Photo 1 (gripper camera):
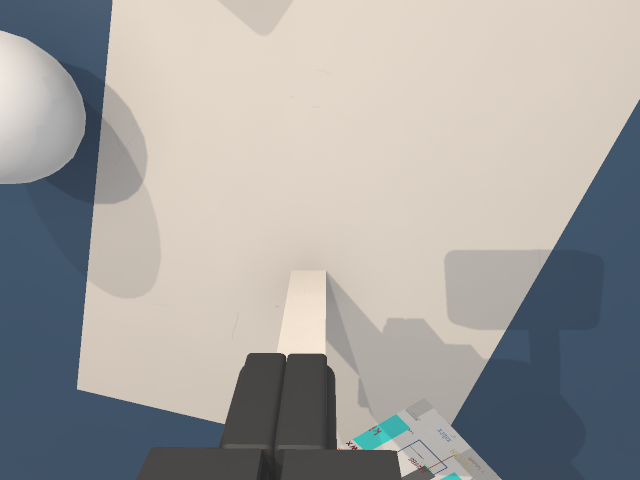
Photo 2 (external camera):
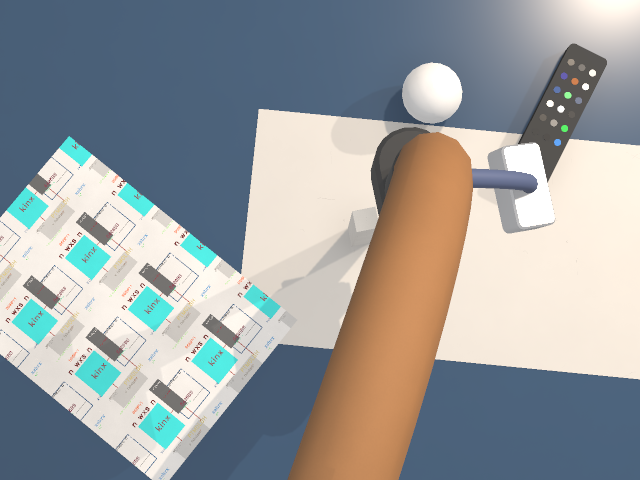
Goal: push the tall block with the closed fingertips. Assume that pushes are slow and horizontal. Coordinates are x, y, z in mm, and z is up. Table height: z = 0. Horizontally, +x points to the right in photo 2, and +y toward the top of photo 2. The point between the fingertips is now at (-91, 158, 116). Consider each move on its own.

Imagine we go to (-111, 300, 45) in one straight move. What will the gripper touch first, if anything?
Nothing

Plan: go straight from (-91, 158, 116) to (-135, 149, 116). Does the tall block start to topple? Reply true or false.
true

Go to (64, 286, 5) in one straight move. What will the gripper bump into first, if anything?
The remote

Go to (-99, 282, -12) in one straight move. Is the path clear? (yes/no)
no
